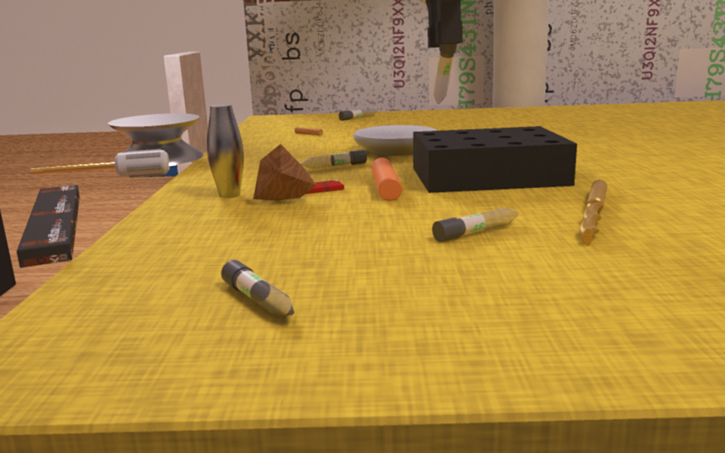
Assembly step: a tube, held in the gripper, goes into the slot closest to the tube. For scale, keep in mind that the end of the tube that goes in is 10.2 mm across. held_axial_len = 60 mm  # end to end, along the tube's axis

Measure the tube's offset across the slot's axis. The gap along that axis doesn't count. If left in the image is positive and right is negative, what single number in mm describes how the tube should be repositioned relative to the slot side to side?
+2.7 mm

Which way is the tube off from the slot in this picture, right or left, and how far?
Right, 2.7 mm

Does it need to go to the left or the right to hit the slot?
left

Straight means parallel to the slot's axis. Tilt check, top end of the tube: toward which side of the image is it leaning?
Right

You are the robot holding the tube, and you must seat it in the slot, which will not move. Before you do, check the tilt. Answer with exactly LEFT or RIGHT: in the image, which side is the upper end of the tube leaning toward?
RIGHT

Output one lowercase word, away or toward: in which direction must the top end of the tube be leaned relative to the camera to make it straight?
away

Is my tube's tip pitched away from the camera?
Yes.
